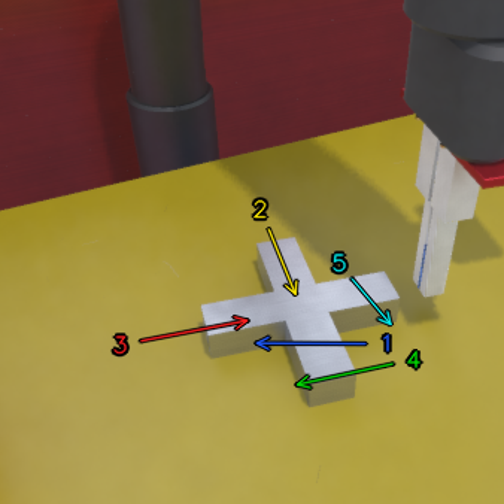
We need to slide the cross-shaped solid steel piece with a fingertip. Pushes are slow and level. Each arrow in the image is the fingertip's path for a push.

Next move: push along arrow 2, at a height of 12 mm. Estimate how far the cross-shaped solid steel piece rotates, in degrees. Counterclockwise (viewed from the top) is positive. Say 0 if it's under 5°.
0

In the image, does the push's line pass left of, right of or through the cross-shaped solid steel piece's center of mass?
Through it

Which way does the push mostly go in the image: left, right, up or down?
down

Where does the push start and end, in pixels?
From [268, 228] to [295, 294]
